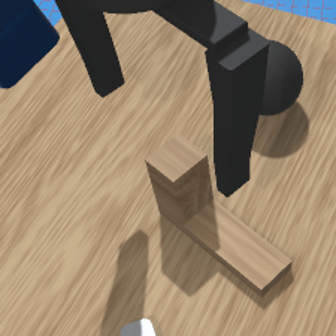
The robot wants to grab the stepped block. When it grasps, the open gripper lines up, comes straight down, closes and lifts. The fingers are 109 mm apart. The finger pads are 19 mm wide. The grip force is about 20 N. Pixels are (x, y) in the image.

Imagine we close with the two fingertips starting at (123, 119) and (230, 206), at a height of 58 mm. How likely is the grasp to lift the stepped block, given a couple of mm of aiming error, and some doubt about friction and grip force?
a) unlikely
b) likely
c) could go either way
b
